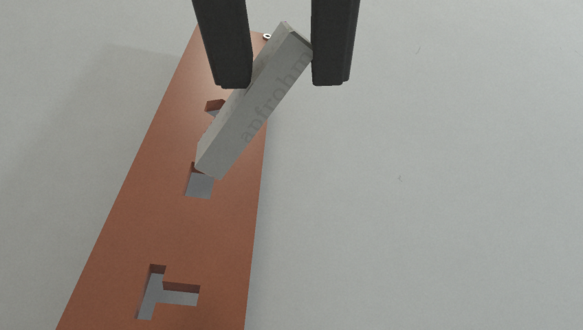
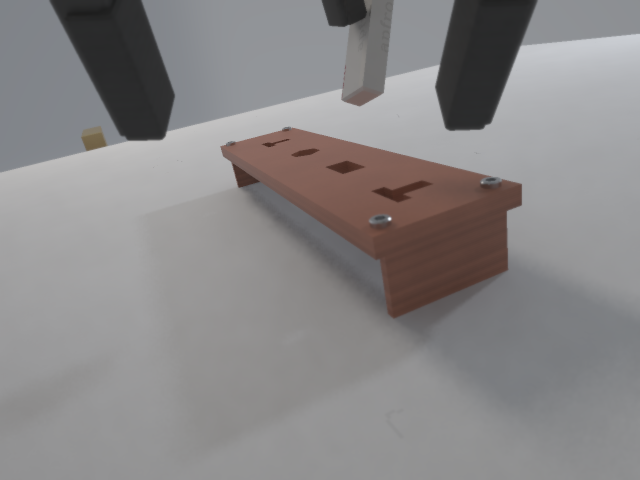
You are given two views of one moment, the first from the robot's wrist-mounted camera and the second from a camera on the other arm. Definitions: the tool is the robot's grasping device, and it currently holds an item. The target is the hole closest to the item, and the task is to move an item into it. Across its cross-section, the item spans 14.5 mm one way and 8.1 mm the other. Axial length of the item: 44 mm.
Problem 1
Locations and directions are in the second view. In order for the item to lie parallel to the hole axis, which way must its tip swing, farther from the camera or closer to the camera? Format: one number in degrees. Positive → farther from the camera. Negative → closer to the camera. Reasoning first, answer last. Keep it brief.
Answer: If it were straight, the item would be seen about 83° from end-on
It's seen about 112° from end-on
Its top leans 112 - 83 = 29° farther from the camera, so its tip points closer to the camera
Answer: 29
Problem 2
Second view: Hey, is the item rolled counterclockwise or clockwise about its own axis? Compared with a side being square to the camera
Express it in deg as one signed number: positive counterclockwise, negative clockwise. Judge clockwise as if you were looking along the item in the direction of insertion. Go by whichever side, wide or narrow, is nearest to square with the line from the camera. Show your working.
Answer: Across its tip, its midline runs from [353, 96] to [369, 101]
Square to the camera, that would run from [352, 97] to [370, 99]
So it's rolled about 28° counterclockwise
Answer: 28
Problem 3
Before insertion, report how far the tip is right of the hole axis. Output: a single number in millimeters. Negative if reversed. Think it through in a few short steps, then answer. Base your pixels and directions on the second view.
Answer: Tip at [361, 98], hole at [344, 167]
Gap along the axis ≈ 24.8 mm
Pushed straight in, it lands at [371, 169]
Its miss has a component of 26.1 px right
Scale that way ≈ 2.72 px/mm
Offset = 26.1 / 2.72 = 9.6 mm
Answer: 9.6
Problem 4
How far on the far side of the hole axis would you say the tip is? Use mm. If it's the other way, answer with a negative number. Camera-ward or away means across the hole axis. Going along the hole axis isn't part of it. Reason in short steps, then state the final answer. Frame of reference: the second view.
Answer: The second view: tip at [361, 98], hole at [344, 167]
The first view: tip at [207, 162], hole at [200, 179]
Let g be the gap along the axis, d the offset away from the second view's camera, and s the offset to the right in the second view
s ≈ 9.6 mm
In the second view it looks 21.4 mm out along the axis: 0.97 g + 0.25 d - 0.01 s = 21.4
In the first view it looks 1.8 mm across the axis (right is positive): 0.58 d + 0.81 s = 1.8
Solving: g = 24.8 mm, d = -10.3 mm
Answer: -10.3
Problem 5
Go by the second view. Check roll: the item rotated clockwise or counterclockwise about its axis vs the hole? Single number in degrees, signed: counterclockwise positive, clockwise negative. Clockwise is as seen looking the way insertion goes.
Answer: 3
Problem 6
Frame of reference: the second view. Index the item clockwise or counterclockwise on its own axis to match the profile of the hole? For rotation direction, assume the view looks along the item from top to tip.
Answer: Clockwise
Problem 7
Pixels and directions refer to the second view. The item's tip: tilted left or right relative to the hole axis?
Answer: Left
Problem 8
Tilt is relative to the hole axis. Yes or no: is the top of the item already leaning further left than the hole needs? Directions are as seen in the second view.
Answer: no
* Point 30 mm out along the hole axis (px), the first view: [202, 116]
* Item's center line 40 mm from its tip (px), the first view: [291, 45]
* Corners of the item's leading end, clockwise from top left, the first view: [198, 146], [217, 156], [216, 179], [195, 169]
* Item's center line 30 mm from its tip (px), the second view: [370, 13]
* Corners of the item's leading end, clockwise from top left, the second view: [344, 101], [363, 90], [379, 95], [359, 106]
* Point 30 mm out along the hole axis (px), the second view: [331, 85]
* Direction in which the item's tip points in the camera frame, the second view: [-0.11, 0.99, -0.07]
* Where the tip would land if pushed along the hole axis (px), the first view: [205, 211]
